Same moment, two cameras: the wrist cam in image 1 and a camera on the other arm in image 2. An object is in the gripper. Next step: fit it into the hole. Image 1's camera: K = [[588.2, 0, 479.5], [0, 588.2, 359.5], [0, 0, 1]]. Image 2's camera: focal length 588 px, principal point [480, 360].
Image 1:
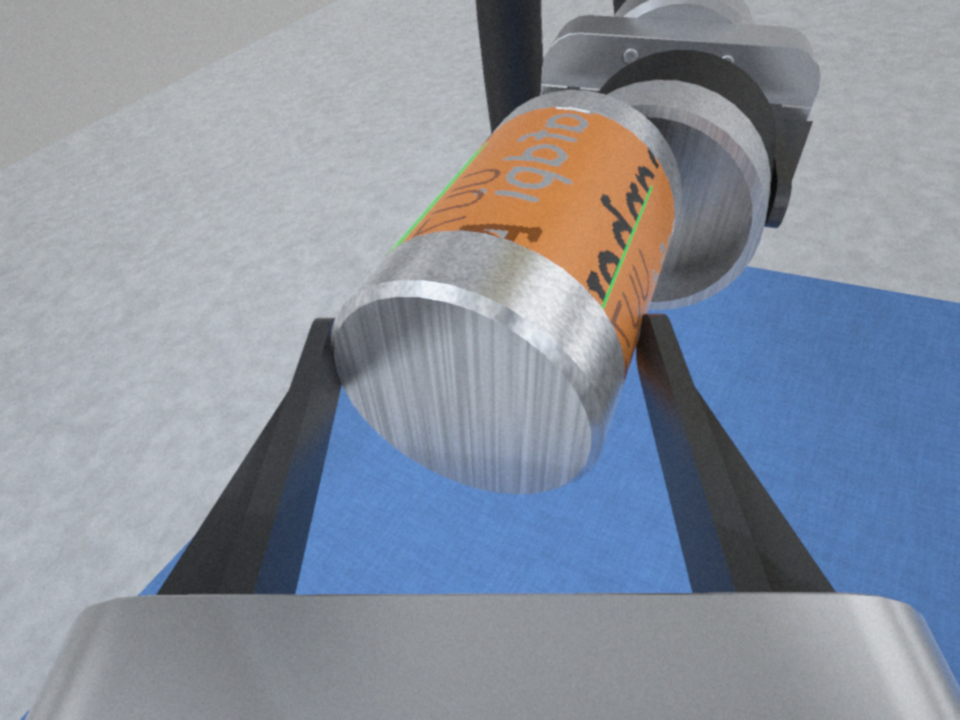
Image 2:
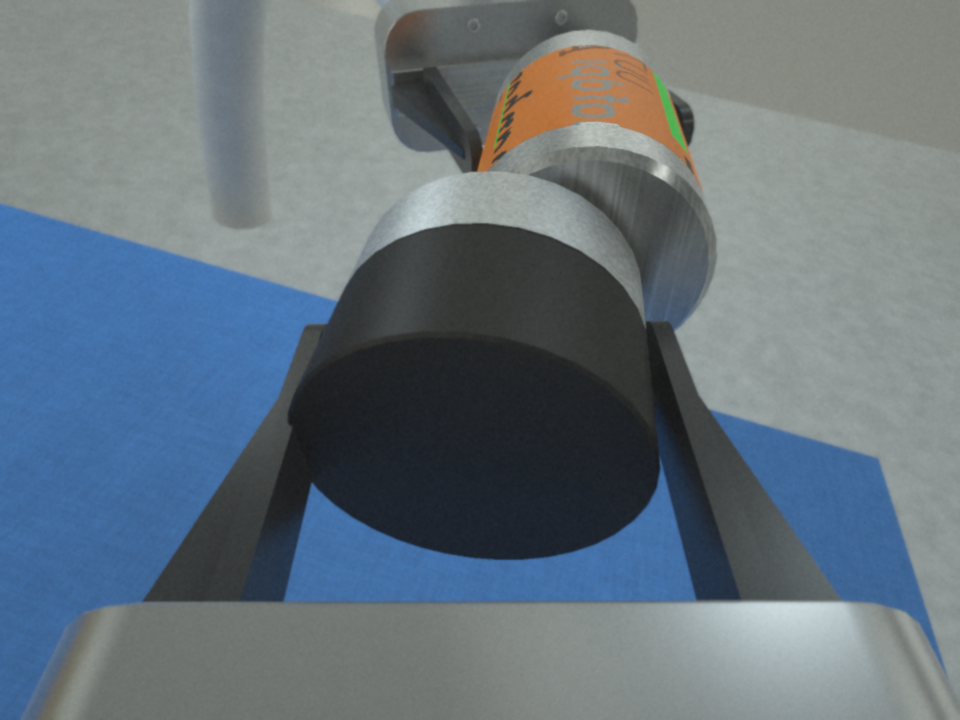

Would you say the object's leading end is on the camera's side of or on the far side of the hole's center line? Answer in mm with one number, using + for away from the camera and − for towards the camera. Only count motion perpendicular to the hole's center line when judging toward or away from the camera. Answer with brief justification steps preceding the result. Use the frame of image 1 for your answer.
Image 1: leading end at [578, 190], hole at [641, 219]
Image 2: leading end at [582, 275], hole at [497, 302]
Let g be the gap along the axis, d the offset away from image 1's camera, and s the offset to the right in image 1
s ≈ -20.4 mm
In image 1 it looks -1.3 mm out along the axis: 0.51 g + 0.86 d + 0.09 s = -1.3
In image 2 it looks 9.3 mm out along the axis: 0.63 g - 0.7 d - 0.32 s = 9.3
Solving: g = 3.1 mm, d = -1.2 mm
Answer: -1.2

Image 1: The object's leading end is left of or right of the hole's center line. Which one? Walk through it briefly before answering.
Leading end at [578, 190], hole at [641, 219]
Gap along the axis ≈ 3.1 mm
Pushed straight in, it lands at [581, 185]
Its miss has a component of 68.9 px left
Scale that way ≈ 3.38 px/mm
Offset = 68.9 / 3.38 = 20.4 mm
Answer: left

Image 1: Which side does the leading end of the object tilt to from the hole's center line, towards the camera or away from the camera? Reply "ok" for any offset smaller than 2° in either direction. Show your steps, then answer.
If it were straight, the object would be seen about 31° from end-on
It's seen about 32° from end-on
Its rear end leans 32 - 31 = 1° away from the camera, so its leading end points towards the camera
Answer: ok

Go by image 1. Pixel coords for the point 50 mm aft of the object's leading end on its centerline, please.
[521, 291]

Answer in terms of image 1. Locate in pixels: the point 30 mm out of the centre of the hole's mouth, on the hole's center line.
[617, 275]

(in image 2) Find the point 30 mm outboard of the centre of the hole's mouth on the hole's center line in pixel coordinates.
[509, 233]

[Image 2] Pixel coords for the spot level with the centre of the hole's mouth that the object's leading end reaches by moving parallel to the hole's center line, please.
[582, 283]

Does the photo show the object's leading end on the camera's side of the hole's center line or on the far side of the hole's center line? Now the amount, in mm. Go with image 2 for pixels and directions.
camera's side, 7.5 mm

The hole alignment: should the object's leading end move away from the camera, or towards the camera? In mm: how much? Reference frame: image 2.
away, 7.5 mm
